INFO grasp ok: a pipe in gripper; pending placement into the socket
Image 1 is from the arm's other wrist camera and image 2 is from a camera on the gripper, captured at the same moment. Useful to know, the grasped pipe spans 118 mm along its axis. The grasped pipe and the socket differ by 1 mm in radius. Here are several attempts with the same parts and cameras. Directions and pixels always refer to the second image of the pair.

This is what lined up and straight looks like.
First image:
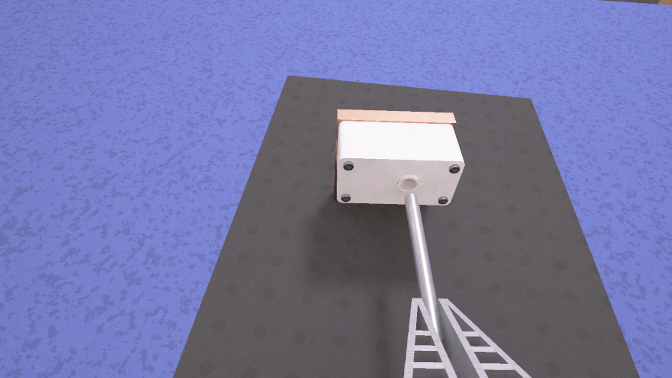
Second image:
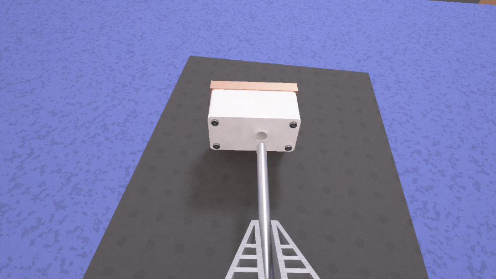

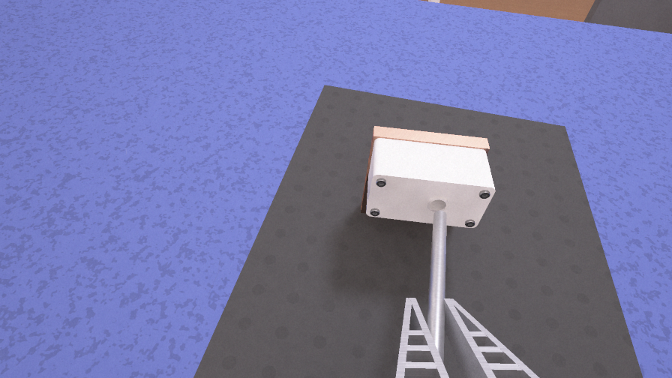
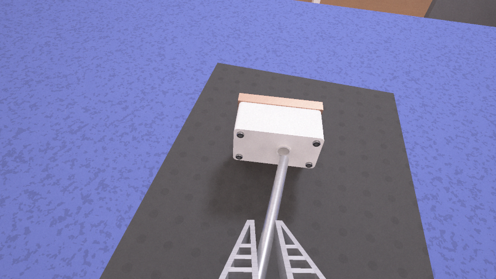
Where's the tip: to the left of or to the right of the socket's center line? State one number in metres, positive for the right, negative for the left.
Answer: 0.0007
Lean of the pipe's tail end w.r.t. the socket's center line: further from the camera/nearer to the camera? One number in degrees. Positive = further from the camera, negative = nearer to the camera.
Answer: -11
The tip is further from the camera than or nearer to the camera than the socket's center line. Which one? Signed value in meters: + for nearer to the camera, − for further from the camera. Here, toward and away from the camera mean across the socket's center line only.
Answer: 0.0001
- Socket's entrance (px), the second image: (283, 151)
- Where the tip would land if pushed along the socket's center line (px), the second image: (284, 151)

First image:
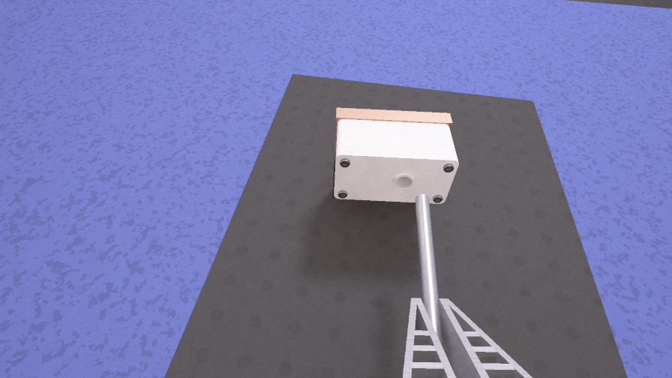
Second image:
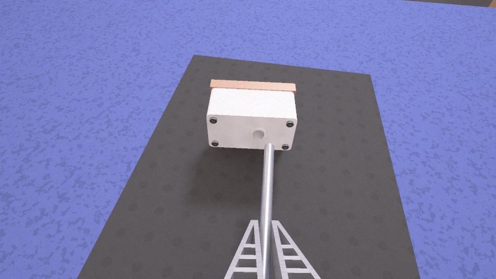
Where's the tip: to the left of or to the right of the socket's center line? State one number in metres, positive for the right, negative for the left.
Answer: 0.0087
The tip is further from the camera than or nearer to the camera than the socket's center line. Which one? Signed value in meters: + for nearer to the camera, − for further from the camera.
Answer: 0.0025
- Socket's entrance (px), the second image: (258, 134)
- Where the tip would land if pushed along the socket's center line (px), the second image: (269, 132)

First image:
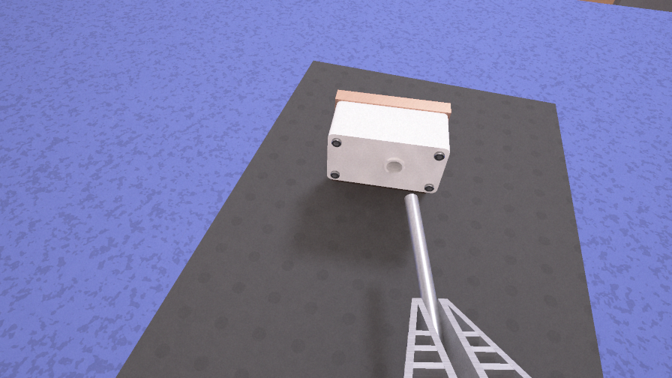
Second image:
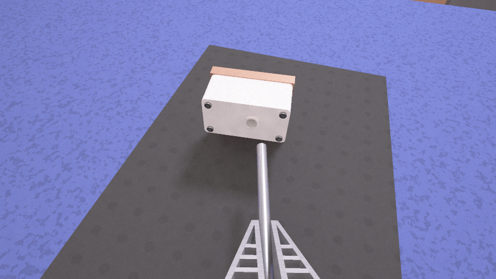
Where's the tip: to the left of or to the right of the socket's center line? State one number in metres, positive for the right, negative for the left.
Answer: 0.0111
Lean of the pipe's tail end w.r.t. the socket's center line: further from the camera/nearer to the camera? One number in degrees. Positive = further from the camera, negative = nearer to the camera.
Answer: -1
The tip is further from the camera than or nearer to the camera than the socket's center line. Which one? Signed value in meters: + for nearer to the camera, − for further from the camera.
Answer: -0.0009
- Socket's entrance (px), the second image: (251, 123)
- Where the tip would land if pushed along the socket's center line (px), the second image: (264, 126)

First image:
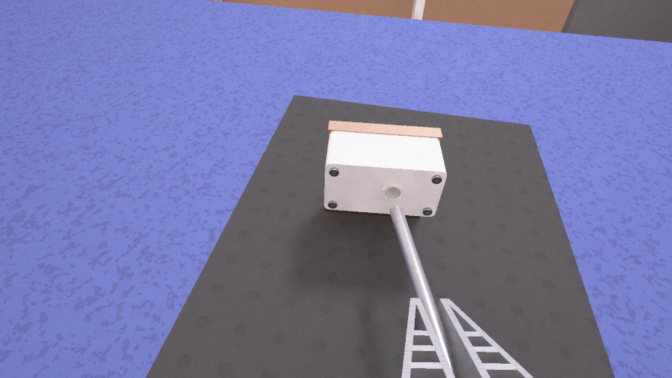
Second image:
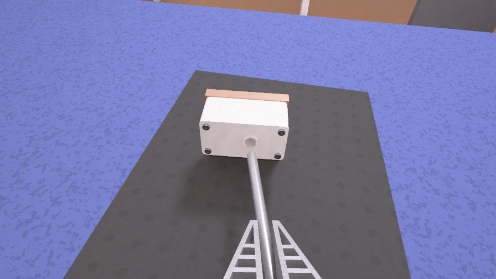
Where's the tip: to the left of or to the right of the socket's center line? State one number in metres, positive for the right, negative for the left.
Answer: 0.0017
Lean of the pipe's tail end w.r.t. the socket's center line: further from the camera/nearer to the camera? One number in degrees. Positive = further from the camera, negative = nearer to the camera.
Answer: -5
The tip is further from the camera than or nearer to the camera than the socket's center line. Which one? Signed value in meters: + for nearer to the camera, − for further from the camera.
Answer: -0.0021
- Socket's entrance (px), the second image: (250, 142)
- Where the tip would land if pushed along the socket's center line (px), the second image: (252, 144)
